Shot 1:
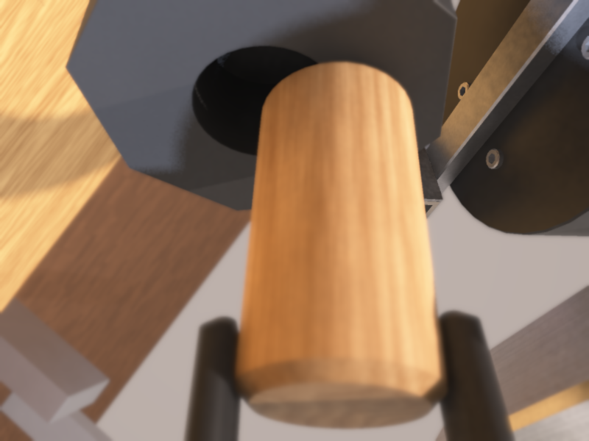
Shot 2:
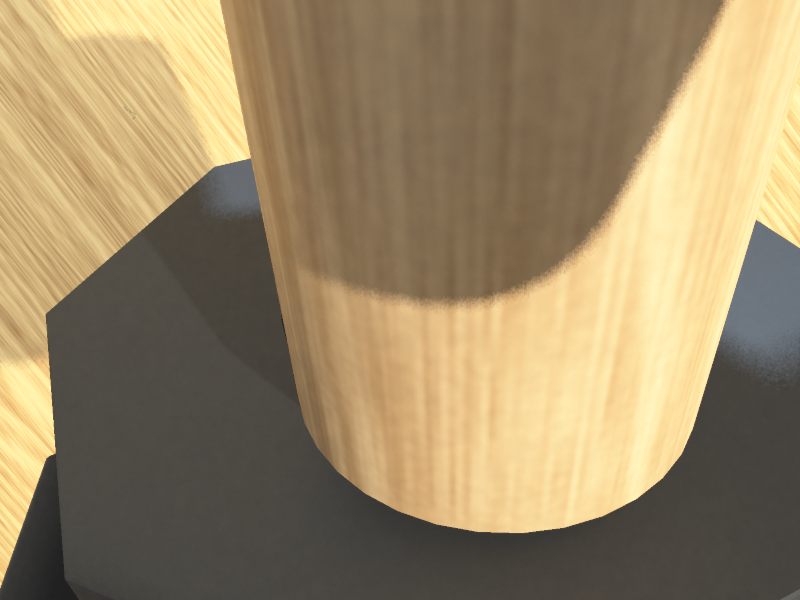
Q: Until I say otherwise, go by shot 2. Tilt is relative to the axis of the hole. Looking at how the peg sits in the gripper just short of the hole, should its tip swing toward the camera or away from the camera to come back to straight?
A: Its tip should swing 3° away from the camera.
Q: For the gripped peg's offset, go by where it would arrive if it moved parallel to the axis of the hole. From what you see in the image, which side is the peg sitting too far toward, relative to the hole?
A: The right
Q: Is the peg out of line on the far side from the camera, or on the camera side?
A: On the camera side, 11.7 mm.
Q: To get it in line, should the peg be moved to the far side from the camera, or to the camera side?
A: To the far side from the camera, 11.7 mm.
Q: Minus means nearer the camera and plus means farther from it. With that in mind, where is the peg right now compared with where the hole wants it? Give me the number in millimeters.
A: -11.7 mm
